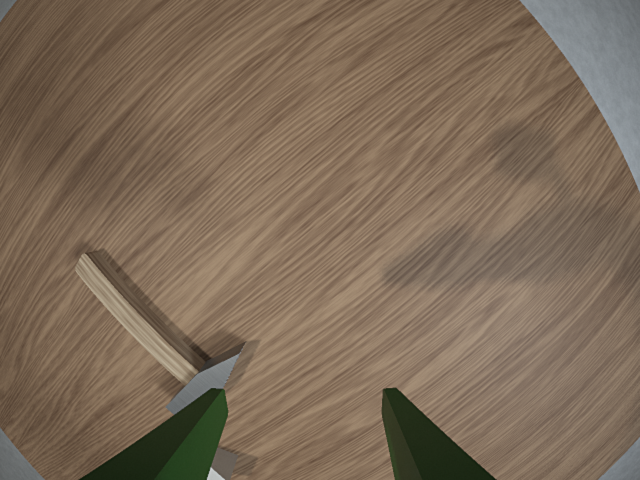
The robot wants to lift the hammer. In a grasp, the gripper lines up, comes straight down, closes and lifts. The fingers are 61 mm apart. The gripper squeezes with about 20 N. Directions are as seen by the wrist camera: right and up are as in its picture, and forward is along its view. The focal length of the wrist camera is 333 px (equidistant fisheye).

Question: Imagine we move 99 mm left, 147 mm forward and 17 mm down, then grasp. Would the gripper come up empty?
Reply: Yes

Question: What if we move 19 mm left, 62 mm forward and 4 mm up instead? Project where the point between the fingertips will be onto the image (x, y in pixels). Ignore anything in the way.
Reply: [274, 343]

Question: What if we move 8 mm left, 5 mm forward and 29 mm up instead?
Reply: [280, 329]

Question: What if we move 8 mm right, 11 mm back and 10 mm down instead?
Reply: [325, 439]

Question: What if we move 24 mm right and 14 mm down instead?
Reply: [363, 431]
